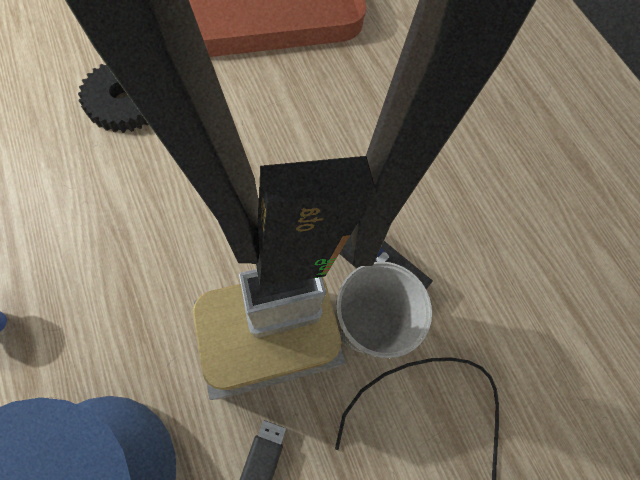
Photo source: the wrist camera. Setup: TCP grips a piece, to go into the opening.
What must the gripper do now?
Swing the piece's top 4 degrees to the left, pivoting on its tip. Twist it 3 degrees anticlockwise, as seen from its top. Move the piece 2.7 mm to the left and 2.5 mm toward the bottom of the picture. Then guide it straight in.

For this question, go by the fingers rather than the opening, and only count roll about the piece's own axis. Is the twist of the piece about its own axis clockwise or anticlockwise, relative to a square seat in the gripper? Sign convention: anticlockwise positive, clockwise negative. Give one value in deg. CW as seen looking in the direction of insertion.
+12

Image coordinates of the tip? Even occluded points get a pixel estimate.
(290, 269)

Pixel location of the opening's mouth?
(282, 283)

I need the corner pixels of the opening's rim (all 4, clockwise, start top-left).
(246, 277), (311, 263), (318, 289), (252, 305)

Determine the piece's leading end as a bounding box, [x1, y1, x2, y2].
[255, 252, 325, 287]

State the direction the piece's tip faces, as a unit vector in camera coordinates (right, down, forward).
[-0.15, 0.37, 0.92]

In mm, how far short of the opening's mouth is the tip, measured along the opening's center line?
Can't tell exactly when looking along the axis: probably 0 to 14 mm. A side view would settle it.

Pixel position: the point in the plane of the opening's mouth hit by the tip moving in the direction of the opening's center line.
(290, 277)
